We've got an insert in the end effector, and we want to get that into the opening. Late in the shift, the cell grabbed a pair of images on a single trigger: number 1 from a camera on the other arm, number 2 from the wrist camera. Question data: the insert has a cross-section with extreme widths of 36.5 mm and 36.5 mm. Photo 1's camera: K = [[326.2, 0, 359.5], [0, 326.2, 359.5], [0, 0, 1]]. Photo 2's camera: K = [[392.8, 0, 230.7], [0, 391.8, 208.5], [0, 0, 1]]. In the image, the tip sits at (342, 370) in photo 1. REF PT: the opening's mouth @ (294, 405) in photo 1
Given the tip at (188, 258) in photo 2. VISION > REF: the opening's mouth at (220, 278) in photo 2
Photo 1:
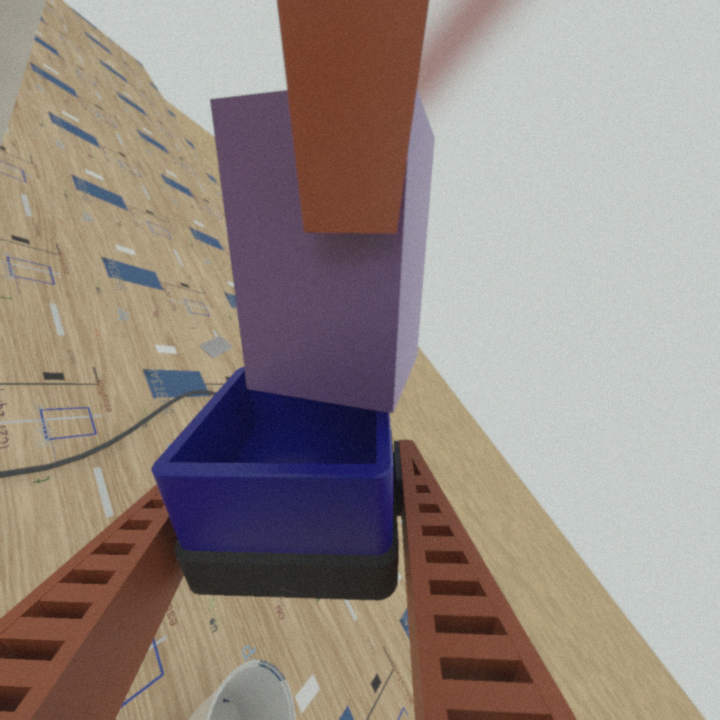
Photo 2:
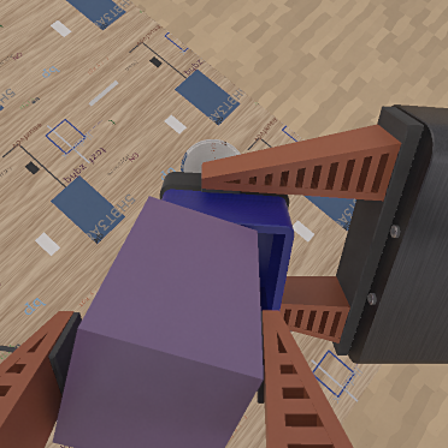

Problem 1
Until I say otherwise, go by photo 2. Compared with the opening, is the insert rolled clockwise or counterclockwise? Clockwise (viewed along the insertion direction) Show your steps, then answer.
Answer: Across its tip, its midline runs from (136, 242) to (238, 273)
Matched to the opening, that would run from (134, 253) to (241, 262)
So it's rolled about 14° clockwise
Answer: Clockwise

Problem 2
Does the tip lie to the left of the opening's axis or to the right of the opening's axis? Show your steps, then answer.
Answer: Tip at (188, 258), opening at (220, 278)
Gap along the axis ≈ 3.9 mm
Pushed straight in, it lands at (189, 251)
Its miss has a component of 33.6 px left
Scale that way ≈ 2.8 px/mm
Offset = 33.6 / 2.8 = 12.0 mm
Answer: Left

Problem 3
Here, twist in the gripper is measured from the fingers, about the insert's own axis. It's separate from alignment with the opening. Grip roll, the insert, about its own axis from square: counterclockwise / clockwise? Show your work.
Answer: Across its tip, its midline runs from (136, 242) to (238, 273)
Square in the fingers, that would run from (135, 258) to (241, 257)
So it's rolled about 21° clockwise
Answer: Clockwise

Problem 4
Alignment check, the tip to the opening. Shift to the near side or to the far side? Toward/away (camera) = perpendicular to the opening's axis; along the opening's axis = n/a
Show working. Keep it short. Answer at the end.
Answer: Photo 2: tip at (188, 258), opening at (220, 278)
Photo 1: tip at (342, 370), opening at (294, 405)
Let g be the gap along the axis, d the offset away from photo 2's camera, and s the offset to the right in photo 2
s ≈ -12.0 mm
In photo 2 it looks -6.7 mm out along the axis: 0.64 g + 0.77 d + 0.05 s = -6.7
In photo 1 it looks 14.3 mm across the axis (right is positive): -0.95 d - 0.3 s = 14.3
Solving: g = 4.0 mm, d = -11.3 mm
Answer: Far side

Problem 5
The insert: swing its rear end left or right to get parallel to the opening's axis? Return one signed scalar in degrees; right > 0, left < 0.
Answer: +3

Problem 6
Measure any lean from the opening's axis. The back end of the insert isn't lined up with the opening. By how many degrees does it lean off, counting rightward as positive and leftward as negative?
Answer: -3°

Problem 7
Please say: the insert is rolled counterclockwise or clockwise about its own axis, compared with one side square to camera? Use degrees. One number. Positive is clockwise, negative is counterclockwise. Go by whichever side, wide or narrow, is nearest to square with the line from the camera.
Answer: +5

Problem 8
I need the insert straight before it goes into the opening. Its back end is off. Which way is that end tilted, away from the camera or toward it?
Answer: Toward the camera.

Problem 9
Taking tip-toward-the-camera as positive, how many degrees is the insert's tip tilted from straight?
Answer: -3 degrees

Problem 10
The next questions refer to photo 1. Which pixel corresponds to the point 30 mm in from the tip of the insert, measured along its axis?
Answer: (341, 258)

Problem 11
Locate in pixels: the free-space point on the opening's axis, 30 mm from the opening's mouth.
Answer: (278, 287)

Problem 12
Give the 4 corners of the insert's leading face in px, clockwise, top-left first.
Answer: (247, 388), (311, 343), (417, 355), (393, 413)

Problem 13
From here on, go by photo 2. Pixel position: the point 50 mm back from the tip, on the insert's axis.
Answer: (158, 380)

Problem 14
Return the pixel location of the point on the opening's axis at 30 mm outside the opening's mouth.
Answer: (219, 343)

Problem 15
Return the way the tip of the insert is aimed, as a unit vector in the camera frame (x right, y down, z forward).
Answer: [0.04, -0.45, 0.89]

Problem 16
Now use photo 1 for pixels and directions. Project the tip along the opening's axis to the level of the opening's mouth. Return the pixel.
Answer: (343, 382)
